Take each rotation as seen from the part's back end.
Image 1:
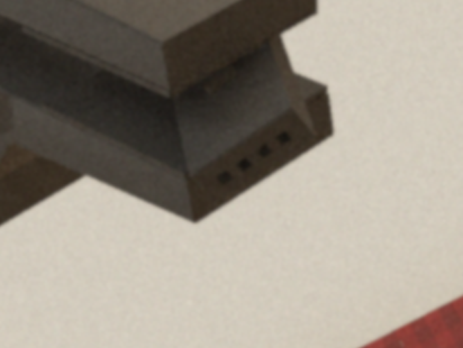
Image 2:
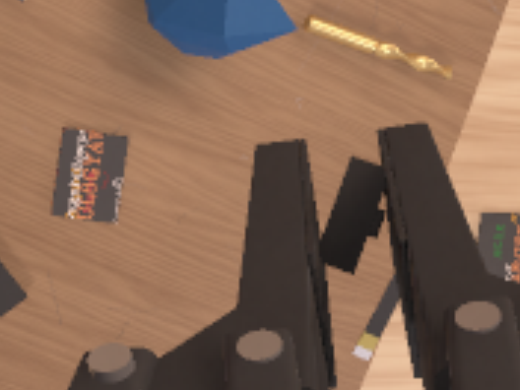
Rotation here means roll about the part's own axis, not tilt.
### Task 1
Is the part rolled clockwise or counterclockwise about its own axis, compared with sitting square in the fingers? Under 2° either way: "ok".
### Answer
Clockwise
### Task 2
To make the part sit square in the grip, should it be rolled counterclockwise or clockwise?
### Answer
Counterclockwise
